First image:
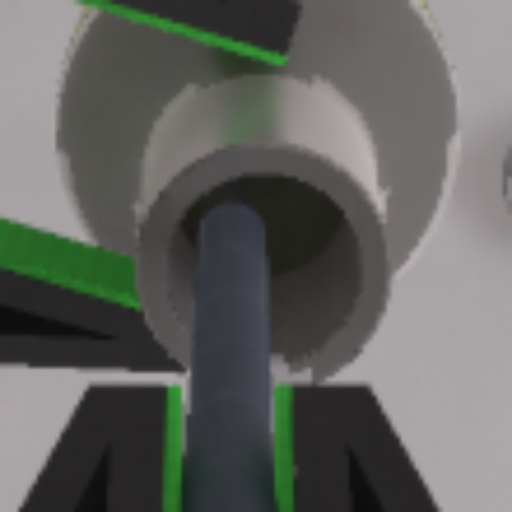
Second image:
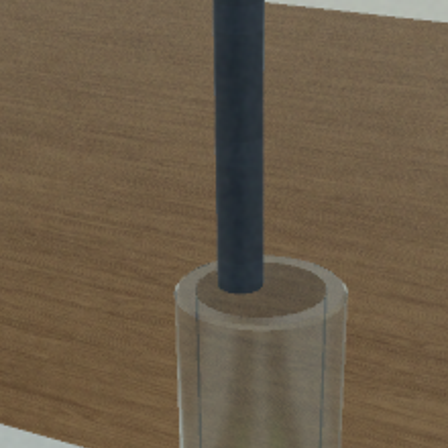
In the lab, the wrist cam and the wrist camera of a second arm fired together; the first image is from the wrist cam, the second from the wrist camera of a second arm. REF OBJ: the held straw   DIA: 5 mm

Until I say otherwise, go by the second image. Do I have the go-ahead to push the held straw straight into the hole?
Yes. It's lined up and straight, so slide it straight in.
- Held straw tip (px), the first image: (231, 235)
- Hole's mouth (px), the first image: (263, 271)
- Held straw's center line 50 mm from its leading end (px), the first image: (229, 418)
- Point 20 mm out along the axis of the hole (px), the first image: (266, 336)
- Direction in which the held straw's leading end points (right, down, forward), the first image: [0.02, -0.33, 0.94]
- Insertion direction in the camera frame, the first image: [0.01, -0.33, 0.94]
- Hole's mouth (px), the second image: (261, 288)
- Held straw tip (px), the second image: (240, 284)
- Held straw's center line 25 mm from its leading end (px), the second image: (238, 45)
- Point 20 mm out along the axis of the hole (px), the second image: (261, 107)
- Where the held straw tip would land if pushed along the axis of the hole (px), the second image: (240, 300)
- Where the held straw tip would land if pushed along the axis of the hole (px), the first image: (231, 230)

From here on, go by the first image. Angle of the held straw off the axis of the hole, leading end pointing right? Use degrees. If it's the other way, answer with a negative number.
0
